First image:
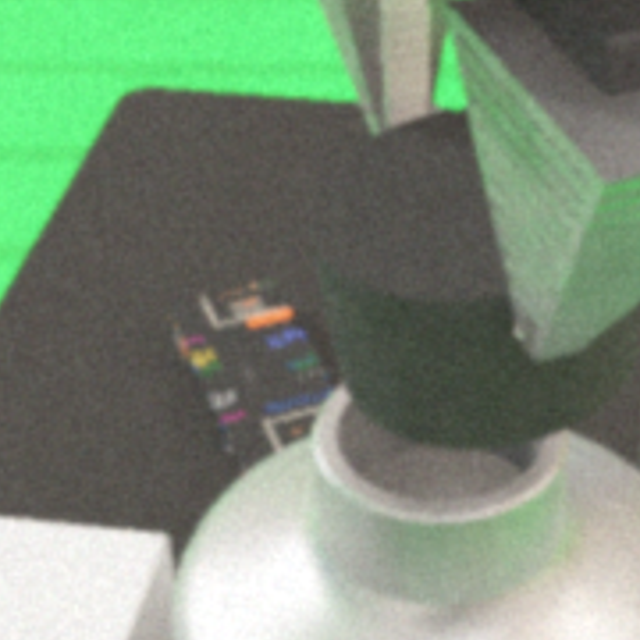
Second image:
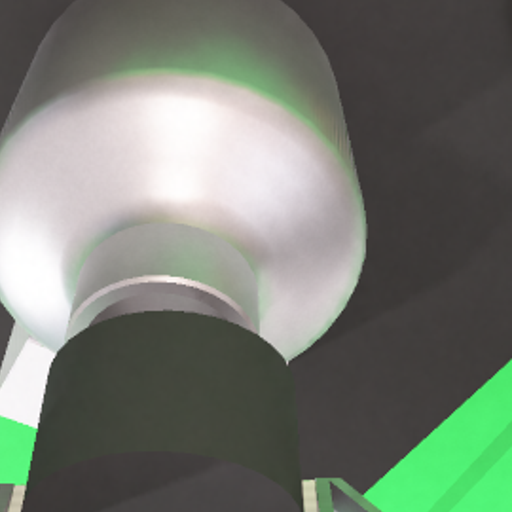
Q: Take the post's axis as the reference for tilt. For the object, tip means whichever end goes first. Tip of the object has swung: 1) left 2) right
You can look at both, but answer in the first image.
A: 2

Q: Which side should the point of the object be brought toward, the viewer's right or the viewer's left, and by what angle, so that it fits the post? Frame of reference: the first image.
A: The viewer's left, 7°

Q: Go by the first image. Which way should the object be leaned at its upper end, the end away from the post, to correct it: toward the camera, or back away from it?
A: Back away from it

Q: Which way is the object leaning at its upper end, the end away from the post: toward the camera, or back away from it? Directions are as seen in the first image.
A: Toward the camera

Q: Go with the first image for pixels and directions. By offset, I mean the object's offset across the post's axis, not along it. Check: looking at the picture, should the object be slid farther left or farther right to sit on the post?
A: Farther left
